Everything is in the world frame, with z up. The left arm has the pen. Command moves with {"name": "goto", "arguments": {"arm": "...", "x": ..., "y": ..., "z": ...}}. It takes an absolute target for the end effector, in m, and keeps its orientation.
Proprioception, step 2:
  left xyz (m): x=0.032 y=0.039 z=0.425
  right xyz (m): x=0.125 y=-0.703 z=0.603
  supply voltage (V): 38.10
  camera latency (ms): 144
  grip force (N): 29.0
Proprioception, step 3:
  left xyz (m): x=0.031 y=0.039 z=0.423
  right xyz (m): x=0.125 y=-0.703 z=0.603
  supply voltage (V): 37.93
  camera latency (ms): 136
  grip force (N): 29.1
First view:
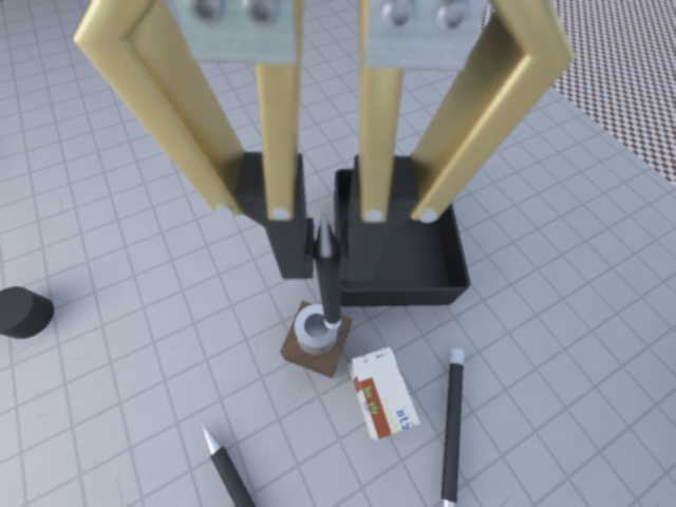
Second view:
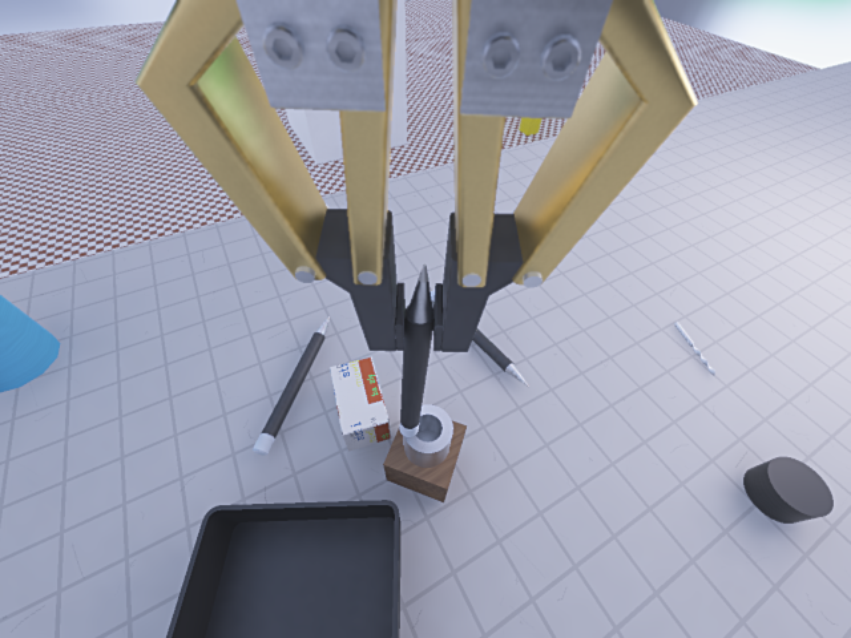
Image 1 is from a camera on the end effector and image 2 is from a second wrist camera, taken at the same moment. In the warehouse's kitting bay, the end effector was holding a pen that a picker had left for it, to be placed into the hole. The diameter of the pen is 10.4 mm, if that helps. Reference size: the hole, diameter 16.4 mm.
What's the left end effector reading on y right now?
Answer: 0.039
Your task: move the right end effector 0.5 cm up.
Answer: {"name": "goto", "arguments": {"arm": "right", "x": 0.125, "y": -0.703, "z": 0.608}}
